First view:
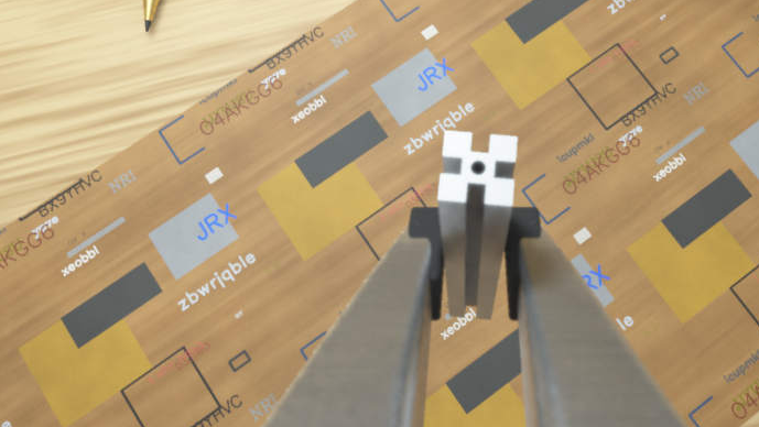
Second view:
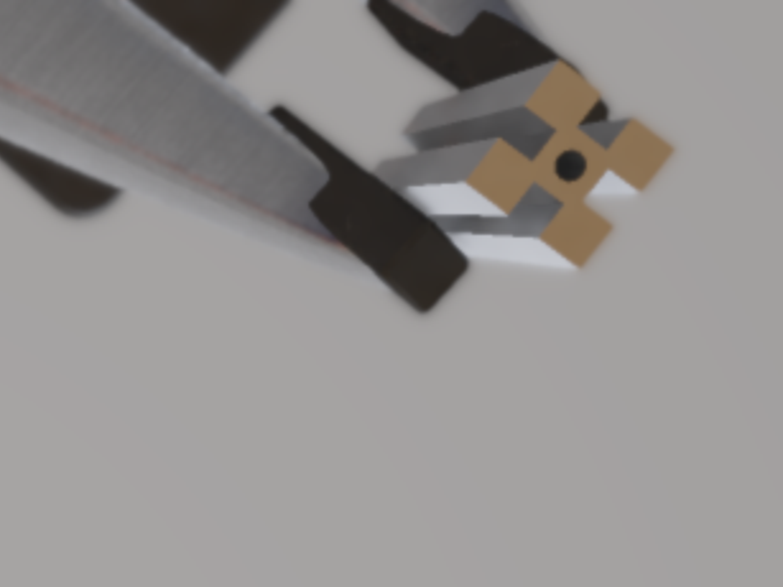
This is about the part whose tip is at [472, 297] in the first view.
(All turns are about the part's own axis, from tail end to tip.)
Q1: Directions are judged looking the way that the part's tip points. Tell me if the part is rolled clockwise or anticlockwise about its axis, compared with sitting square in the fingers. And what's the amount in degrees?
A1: 5° clockwise

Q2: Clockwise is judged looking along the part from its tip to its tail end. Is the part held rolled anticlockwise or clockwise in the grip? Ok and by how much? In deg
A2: 5° anticlockwise

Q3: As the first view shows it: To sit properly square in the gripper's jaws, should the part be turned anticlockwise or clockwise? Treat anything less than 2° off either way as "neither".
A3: Anticlockwise
